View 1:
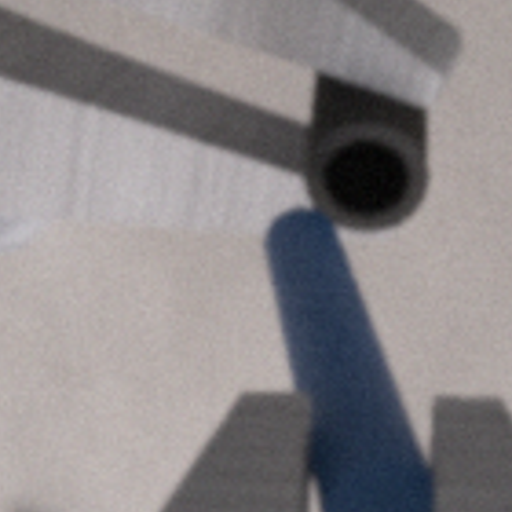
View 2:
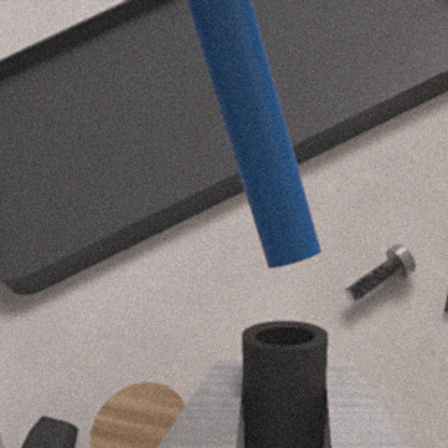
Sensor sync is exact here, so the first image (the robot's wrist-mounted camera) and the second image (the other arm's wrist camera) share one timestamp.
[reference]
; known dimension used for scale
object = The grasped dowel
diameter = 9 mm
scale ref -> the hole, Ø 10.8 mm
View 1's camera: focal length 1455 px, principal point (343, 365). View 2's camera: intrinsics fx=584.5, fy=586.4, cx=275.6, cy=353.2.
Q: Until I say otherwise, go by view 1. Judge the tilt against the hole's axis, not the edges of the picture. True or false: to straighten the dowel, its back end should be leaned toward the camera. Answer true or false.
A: false
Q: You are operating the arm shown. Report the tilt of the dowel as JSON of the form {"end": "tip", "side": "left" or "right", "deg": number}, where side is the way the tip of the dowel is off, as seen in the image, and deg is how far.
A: {"end": "tip", "side": "left", "deg": 7}
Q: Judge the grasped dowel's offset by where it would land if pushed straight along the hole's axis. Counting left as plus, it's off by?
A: 7 mm
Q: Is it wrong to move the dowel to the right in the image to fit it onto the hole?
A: No
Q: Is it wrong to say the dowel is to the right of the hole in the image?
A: Yes
